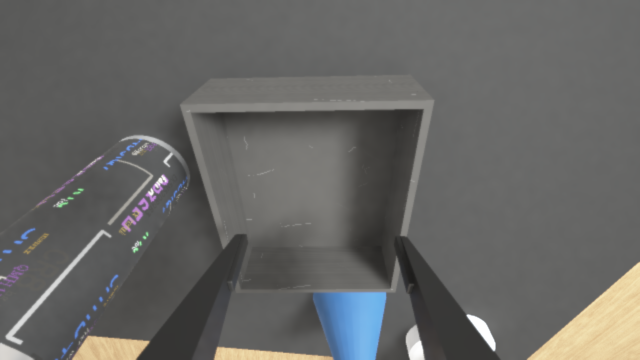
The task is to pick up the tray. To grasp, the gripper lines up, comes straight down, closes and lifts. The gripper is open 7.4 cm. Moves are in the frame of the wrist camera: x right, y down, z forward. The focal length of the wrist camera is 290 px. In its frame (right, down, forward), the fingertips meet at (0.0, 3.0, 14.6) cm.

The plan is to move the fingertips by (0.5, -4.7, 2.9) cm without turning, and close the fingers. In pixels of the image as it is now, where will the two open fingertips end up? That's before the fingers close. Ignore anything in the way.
(267, 150) and (390, 151)

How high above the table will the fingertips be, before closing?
2.0 cm

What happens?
A finger hits the tray on the way in.

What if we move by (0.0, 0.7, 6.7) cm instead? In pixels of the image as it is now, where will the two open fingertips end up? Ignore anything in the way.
(270, 229) and (370, 230)

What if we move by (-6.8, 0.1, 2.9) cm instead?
(148, 229) and (269, 231)
